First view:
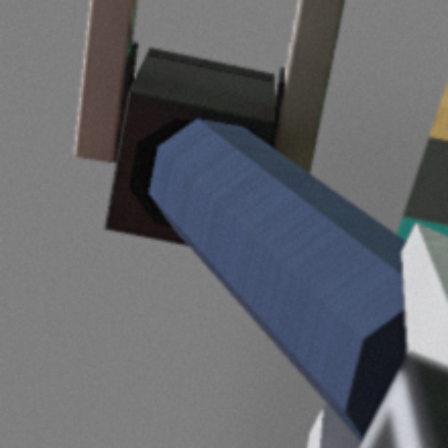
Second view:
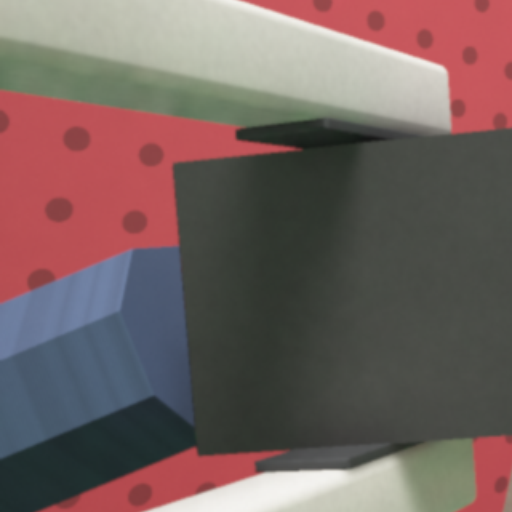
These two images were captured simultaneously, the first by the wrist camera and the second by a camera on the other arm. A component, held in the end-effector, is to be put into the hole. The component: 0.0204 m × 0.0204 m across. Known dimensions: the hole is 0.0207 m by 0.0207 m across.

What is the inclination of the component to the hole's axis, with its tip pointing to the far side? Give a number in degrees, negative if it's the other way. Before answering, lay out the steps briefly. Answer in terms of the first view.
Tip at (208, 178)
50 mm back along its center line: (301, 262)
If it were straight, that would be at (192, 276)
The difference has a component of 28.6 px to the near side
At about 6.58 px/mm, that's 28.6 / 6.58 = 4.3 mm
Its rear end leans asin(4.3 / 50) = 5° that way, so its tip points to the far side
So: +5
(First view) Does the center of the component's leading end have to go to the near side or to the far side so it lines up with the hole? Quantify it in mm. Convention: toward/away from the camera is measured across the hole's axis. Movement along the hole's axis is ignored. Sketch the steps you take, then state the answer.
The first view: tip at (208, 178), hole at (188, 176)
The second view: tip at (194, 339), hole at (262, 297)
Let g be the gap along the axis, d the offset away from the first view's camera, and s the offset to the right in the first view
s ≈ 3.6 mm
In the first view it looks -0.5 mm out along the axis: 0.28 g + 0.96 d - 0.03 s = -0.5
In the second view it looks 6.7 mm out along the axis: 0.86 g - 0.51 d - 0.01 s = 6.7
Solving: g = 6.5 mm, d = -2.3 mm
So: 2.3 mm to the far side
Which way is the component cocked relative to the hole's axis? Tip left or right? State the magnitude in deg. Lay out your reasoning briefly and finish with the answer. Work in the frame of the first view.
Tip at (208, 178)
50 mm back along its center line: (301, 262)
If it were straight, that would be at (192, 276)
The difference has a component of 104.3 px right
At about 7.0 px/mm, that's 104.3 / 7.0 = 14.9 mm
Its rear end leans asin(14.9 / 50) = 17° that way, so its tip points left
So: 17° left
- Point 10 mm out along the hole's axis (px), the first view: (184, 192)
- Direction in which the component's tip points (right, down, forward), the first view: [-0.31, -0.31, 0.90]
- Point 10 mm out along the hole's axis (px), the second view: (173, 305)
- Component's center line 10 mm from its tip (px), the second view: (105, 376)
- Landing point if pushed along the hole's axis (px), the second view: (253, 334)
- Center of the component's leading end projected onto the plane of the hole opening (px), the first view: (209, 168)
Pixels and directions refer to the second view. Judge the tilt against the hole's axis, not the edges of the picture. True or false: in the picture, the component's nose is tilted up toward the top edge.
True
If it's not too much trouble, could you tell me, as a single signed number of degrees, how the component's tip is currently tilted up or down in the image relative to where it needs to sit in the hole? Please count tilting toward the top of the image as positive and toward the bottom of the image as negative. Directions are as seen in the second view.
+18°
